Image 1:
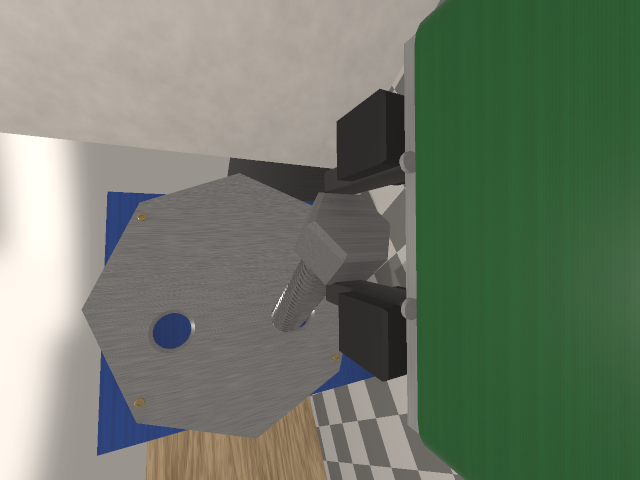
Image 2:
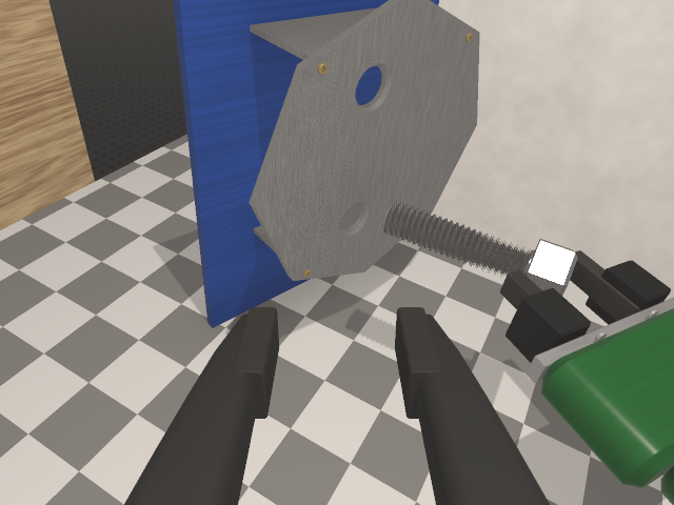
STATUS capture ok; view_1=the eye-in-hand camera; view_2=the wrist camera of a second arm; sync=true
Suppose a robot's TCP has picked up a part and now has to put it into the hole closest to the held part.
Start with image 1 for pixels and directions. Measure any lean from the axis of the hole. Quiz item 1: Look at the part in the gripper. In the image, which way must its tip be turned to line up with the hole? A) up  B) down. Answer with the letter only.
A
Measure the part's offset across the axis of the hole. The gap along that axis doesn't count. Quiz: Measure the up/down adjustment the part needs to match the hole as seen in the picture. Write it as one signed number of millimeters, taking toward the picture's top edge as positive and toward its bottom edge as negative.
+3 mm
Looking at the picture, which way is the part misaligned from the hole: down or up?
Down
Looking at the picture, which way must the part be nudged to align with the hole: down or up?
Up
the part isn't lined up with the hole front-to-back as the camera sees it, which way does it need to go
back, away from the camera
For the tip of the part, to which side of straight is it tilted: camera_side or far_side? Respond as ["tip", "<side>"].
["tip", "far_side"]
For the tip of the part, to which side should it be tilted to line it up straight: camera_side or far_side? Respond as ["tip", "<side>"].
["tip", "camera_side"]
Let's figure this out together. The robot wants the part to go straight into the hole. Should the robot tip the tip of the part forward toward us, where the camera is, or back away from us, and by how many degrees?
Forward toward us, 3 degrees.
